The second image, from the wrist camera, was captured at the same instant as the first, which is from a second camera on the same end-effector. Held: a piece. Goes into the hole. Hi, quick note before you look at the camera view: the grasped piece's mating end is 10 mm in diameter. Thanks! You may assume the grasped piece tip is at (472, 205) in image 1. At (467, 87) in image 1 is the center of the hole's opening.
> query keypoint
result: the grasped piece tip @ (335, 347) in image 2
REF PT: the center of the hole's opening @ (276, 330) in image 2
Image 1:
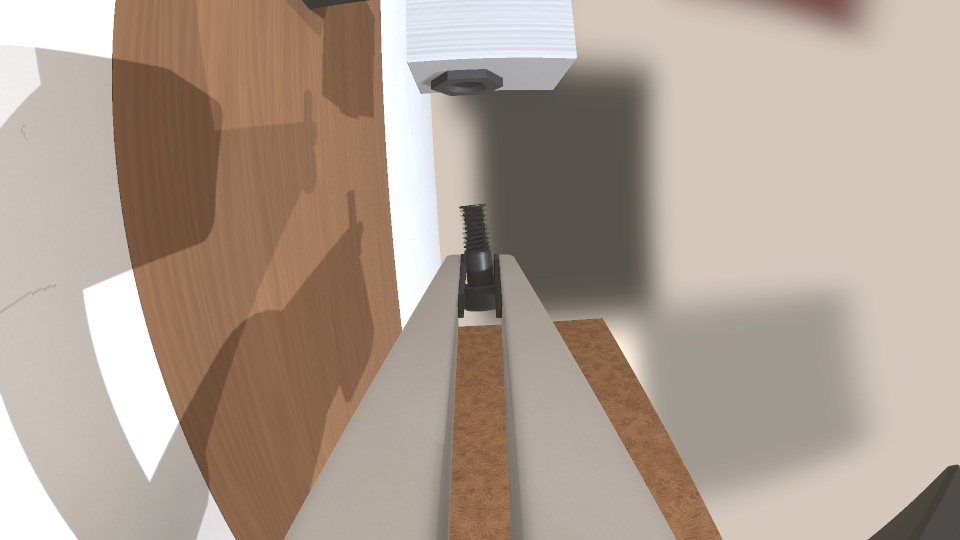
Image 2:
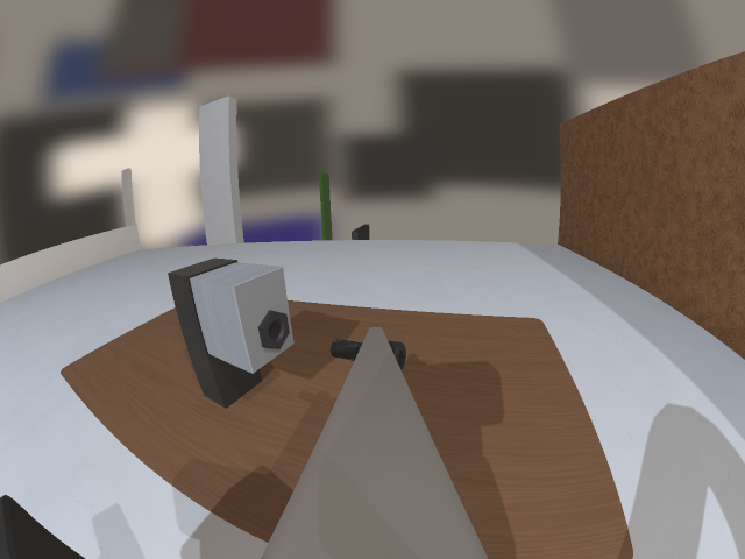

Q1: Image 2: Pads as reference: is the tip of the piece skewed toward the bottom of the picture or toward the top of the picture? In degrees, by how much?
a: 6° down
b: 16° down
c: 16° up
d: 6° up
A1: a
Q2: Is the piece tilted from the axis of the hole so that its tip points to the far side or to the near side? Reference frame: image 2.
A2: far side
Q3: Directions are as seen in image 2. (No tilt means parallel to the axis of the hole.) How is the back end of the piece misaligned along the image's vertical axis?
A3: Tilted up
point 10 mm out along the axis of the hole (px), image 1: (468, 113)
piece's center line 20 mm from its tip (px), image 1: (478, 261)
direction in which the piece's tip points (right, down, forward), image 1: [-0.11, -0.99, -0.13]
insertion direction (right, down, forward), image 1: [-0.04, -0.99, -0.14]
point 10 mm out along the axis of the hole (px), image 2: (288, 333)
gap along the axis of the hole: 43.3 mm
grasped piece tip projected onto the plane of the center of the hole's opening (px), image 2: (273, 332)
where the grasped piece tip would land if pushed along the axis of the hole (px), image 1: (467, 85)
